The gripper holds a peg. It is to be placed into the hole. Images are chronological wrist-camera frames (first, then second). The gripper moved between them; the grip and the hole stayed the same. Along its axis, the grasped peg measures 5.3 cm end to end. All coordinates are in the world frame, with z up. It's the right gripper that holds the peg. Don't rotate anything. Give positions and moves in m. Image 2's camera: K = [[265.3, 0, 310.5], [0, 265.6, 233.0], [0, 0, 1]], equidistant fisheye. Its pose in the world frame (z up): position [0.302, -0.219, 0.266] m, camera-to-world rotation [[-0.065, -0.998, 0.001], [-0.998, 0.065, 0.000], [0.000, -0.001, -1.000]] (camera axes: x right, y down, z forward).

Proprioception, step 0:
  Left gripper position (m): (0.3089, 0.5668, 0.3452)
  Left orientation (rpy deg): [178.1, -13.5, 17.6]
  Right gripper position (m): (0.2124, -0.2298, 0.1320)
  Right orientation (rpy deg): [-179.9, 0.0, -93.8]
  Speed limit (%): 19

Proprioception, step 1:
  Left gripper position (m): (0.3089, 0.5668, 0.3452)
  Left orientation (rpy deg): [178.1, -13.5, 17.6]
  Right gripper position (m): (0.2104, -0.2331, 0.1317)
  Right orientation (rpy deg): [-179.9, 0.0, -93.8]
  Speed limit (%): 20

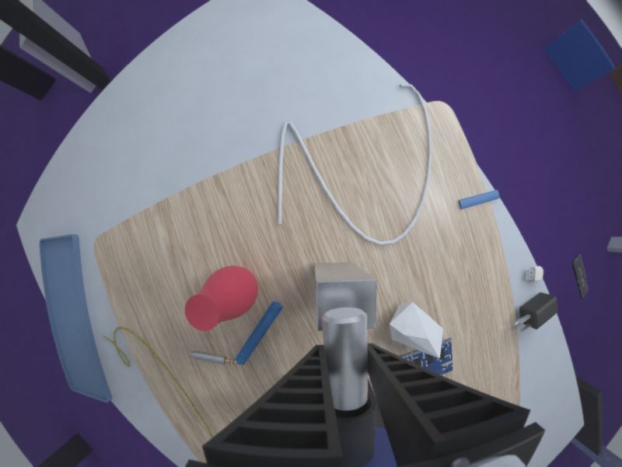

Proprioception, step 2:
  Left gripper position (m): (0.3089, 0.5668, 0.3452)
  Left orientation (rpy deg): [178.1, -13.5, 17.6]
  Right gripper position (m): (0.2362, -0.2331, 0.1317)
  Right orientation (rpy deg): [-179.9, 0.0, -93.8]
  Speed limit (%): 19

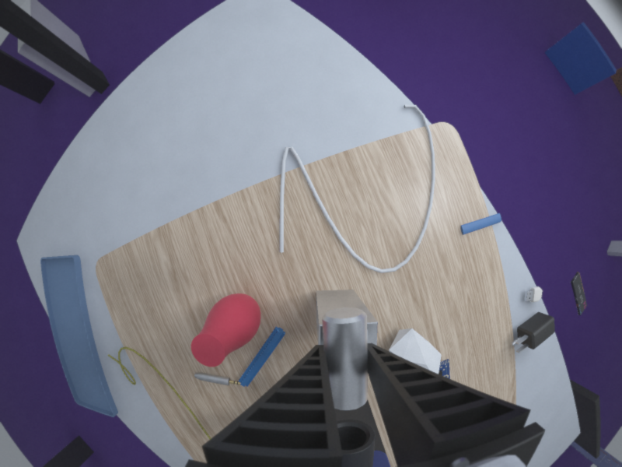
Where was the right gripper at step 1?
(0.2104, -0.2331, 0.1317)
